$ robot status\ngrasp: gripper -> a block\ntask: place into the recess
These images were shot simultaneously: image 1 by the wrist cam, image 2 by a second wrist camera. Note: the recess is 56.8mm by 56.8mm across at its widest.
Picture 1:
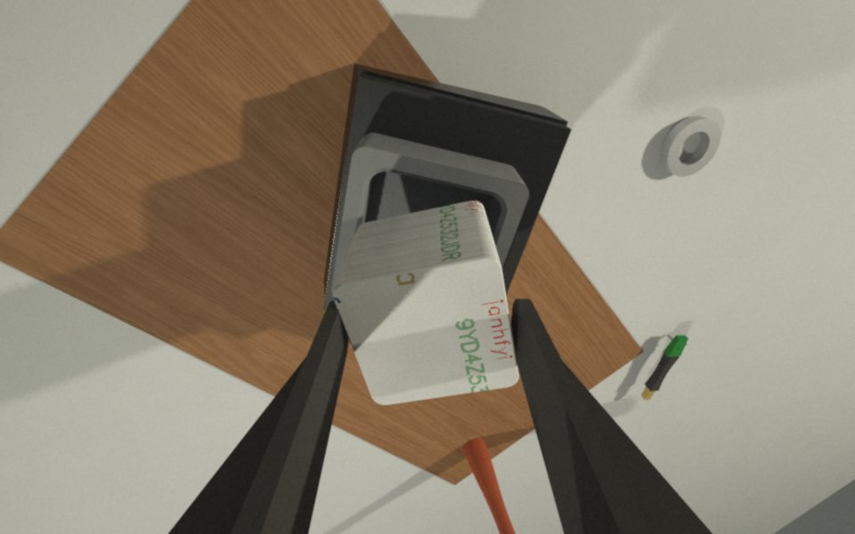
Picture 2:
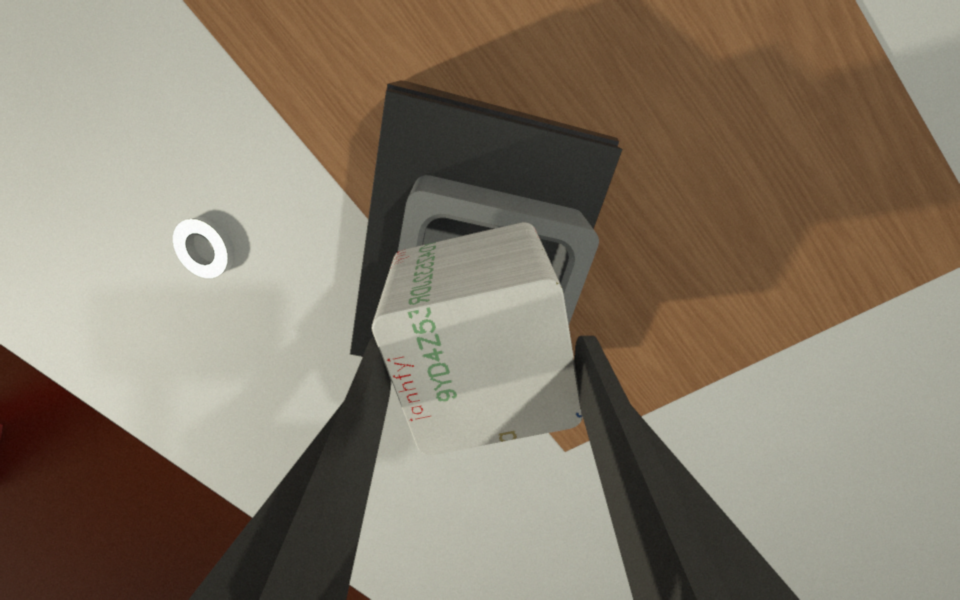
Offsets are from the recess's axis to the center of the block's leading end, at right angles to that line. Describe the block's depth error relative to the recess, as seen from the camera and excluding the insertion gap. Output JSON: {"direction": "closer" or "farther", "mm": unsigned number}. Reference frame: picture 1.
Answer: {"direction": "farther", "mm": 4.8}
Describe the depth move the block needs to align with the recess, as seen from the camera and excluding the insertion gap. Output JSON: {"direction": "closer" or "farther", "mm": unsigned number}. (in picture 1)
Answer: {"direction": "closer", "mm": 4.8}
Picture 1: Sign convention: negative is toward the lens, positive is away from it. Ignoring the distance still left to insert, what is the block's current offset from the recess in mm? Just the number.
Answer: 4.8
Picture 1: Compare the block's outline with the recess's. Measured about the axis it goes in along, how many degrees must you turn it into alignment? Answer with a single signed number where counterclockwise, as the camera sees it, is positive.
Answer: -26 degrees
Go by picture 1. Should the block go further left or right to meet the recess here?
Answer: left
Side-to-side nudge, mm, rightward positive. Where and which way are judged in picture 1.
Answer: -2.8 mm
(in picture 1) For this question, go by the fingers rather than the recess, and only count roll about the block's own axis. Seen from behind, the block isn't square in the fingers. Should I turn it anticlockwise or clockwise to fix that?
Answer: clockwise
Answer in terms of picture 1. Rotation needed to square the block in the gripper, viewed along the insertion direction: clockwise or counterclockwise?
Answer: Clockwise
